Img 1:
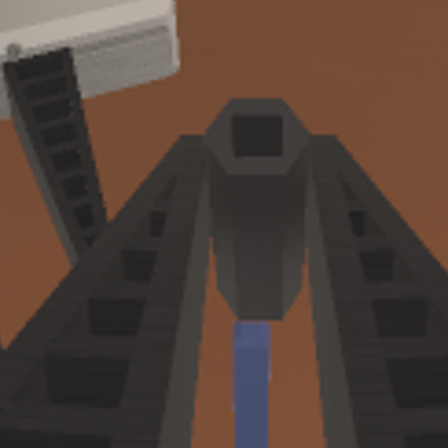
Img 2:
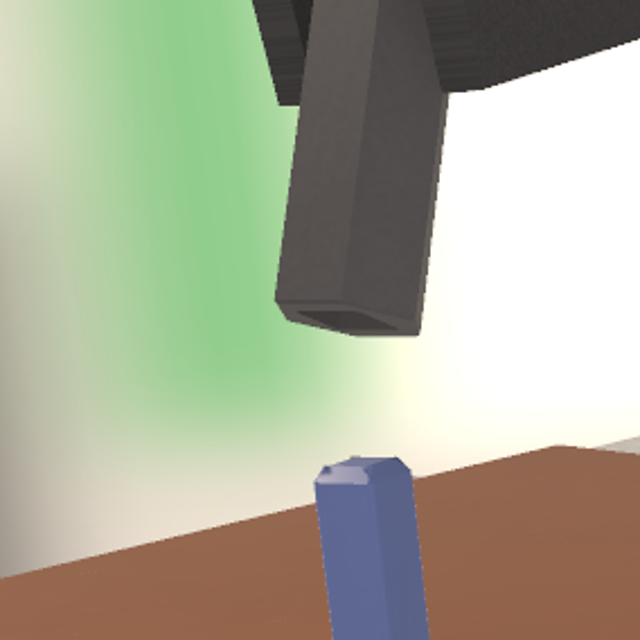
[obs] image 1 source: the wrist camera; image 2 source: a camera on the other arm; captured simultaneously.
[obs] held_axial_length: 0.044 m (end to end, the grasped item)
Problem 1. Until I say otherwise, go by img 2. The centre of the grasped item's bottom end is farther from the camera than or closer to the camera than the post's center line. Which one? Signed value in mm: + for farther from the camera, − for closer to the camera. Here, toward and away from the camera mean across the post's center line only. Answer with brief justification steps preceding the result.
Img 2: leading end at (348, 321), post at (361, 461)
Img 1: leading end at (259, 289), post at (250, 329)
Let g be the gap along the axis, d the offset away from img 2's camera, and s the offset to the right in img 2
s ≈ 0.3 mm
In img 2 it looks 12.4 mm out along the axis: 0.98 g + 0.18 d = 12.4
In img 1 it looks 6.8 mm out along the axis: 0.72 g - 0.56 d - 0.41 s = 6.8
Solving: g = 12.1 mm, d = 3.2 mm
Answer: 3.2

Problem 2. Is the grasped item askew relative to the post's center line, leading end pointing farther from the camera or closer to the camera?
Closer

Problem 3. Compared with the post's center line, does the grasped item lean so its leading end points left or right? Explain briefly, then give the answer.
Leading end at (348, 321)
20 mm back along its center line: (376, 101)
If it were straight, that would be at (321, 85)
The difference has a component of 53.9 px right
At about 11.68 px/mm, that's 53.9 / 11.68 = 4.6 mm
Its tail end leans asin(4.6 / 20) = 13° that way, so its leading end points left
Answer: Left
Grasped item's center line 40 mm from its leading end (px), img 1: (257, 152)
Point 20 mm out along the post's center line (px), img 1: (250, 242)
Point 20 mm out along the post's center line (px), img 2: (334, 230)
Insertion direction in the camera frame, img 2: [0.07, 0.97, 0.24]
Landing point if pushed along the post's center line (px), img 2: (364, 455)
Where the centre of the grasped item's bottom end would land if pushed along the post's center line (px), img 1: (259, 339)

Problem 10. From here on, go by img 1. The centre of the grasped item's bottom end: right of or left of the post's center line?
Right

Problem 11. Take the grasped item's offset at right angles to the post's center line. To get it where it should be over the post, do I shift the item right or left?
left

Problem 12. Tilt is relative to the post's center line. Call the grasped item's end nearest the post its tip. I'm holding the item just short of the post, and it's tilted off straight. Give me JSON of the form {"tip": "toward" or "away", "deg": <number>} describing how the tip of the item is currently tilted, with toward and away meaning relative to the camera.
{"tip": "away", "deg": 22}

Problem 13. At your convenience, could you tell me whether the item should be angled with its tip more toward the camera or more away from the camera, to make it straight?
Toward
